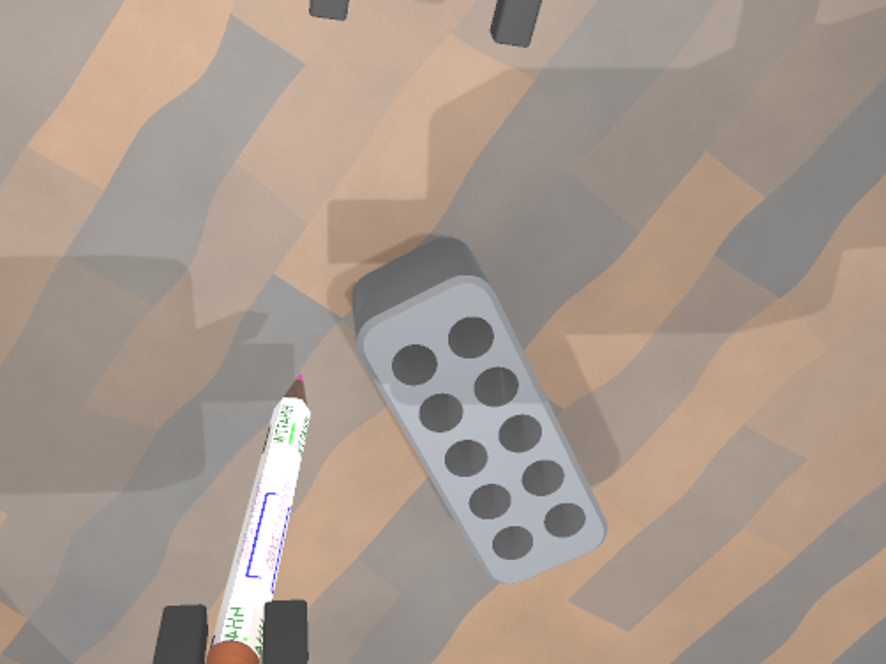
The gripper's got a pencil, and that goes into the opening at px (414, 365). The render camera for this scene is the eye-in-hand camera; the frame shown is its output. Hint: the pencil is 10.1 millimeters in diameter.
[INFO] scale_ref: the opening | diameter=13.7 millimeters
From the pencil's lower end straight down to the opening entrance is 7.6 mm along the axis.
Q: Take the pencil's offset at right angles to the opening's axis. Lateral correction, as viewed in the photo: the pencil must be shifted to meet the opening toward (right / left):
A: Right
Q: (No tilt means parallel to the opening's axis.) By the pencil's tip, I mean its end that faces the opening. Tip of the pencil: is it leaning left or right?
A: Right.
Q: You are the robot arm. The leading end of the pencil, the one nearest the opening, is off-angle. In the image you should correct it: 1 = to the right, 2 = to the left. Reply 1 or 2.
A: 2
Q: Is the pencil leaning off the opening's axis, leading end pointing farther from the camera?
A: No
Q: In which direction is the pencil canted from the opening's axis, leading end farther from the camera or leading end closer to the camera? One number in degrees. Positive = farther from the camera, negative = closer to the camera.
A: -9
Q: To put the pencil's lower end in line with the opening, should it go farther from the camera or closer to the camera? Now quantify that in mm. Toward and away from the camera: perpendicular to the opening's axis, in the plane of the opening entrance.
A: 4.4 mm farther
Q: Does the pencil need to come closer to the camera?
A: No.
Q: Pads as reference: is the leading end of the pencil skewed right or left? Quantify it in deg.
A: 9° right
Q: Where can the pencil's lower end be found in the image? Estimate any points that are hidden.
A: (300, 375)
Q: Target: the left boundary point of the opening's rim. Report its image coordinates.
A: (391, 367)
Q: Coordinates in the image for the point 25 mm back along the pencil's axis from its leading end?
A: (287, 432)
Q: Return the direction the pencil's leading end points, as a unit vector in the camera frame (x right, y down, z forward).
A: [0.10, -0.52, 0.85]
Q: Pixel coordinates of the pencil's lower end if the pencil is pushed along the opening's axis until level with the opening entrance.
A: (301, 363)
